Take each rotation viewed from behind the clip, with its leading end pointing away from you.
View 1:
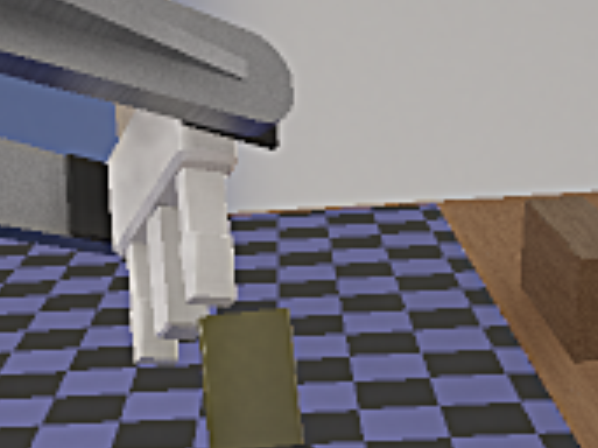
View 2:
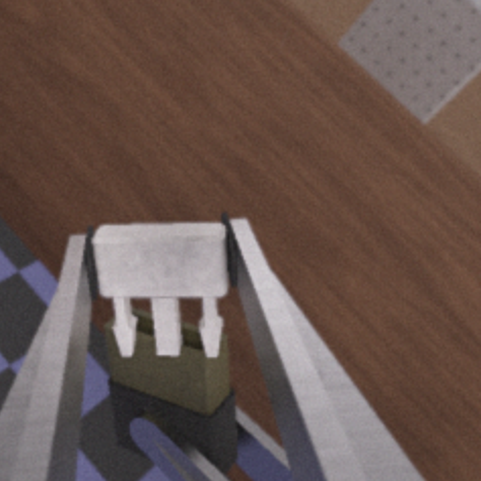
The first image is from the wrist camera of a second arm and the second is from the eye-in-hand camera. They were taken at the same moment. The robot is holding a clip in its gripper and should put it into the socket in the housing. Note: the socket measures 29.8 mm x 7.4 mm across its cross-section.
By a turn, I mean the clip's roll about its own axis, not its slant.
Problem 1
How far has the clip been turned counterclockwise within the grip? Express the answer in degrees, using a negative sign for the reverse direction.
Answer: -11

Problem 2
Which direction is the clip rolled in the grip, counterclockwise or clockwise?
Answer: clockwise

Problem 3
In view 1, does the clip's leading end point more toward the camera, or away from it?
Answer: toward
